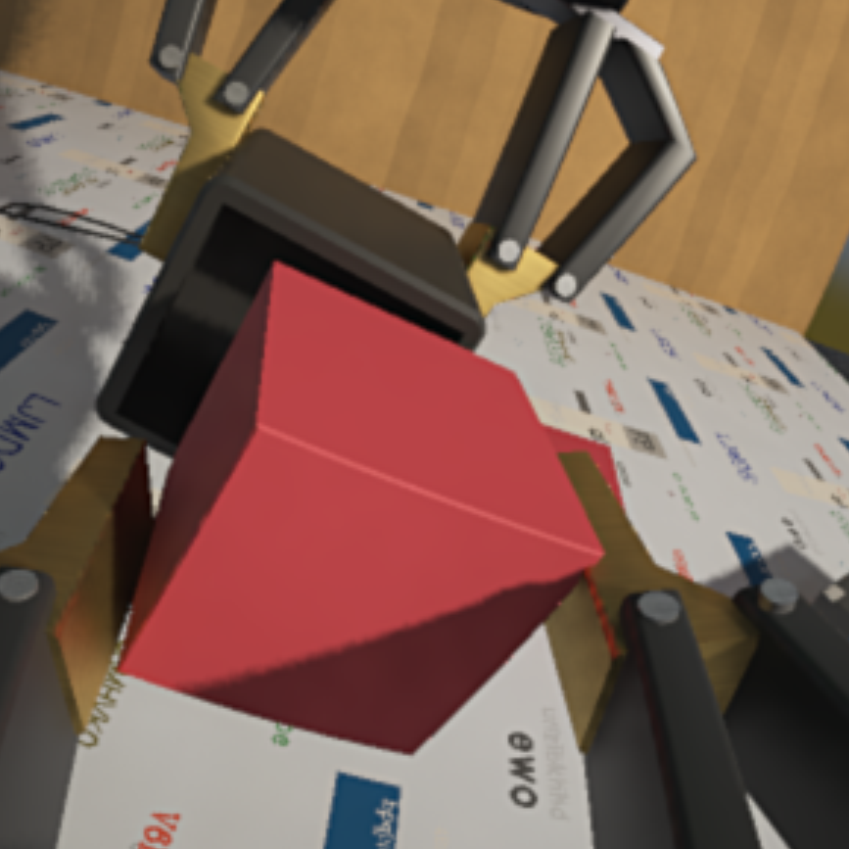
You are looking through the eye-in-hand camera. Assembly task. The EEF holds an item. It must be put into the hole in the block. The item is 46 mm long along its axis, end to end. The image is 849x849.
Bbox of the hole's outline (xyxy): [114, 202, 465, 521]
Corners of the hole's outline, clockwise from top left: (223, 202), (465, 333), (331, 521), (114, 413)
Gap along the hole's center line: 6.0 mm
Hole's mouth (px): (281, 377)
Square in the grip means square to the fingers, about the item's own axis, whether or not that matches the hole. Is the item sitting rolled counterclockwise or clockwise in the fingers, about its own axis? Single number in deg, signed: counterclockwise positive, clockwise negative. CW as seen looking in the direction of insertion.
-26
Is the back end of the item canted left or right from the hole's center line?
Right
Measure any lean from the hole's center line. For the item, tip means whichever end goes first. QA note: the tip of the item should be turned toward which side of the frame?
Right
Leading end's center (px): (336, 425)
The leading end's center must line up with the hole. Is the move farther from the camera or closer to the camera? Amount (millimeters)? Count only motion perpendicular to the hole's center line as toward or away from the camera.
Closer, 4.3 mm
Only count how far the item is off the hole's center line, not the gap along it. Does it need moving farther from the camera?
No.
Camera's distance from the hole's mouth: 13.3 cm
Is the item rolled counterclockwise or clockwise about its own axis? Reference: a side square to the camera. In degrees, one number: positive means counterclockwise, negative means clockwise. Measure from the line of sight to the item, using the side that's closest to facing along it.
-31
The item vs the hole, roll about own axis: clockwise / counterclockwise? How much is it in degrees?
Counterclockwise, 2°
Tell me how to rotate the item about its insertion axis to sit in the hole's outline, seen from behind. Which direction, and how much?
Clockwise, 2 degrees
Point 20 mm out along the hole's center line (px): (268, 439)
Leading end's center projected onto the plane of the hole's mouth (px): (337, 407)
